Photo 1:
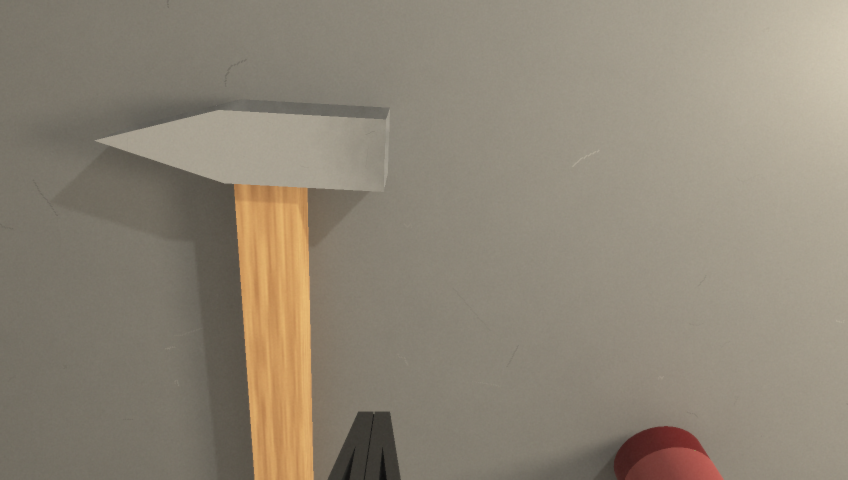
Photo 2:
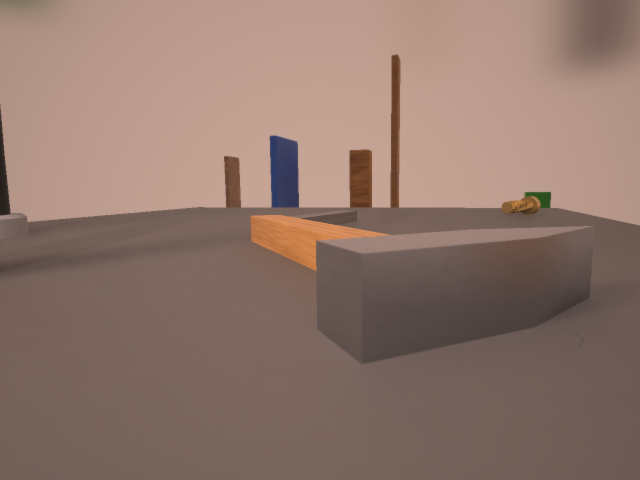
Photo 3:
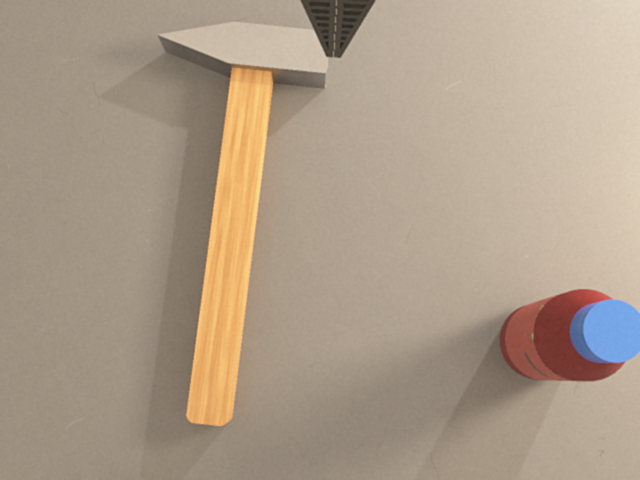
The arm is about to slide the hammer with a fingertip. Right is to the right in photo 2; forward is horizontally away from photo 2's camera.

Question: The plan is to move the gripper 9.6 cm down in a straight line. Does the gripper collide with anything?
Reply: No
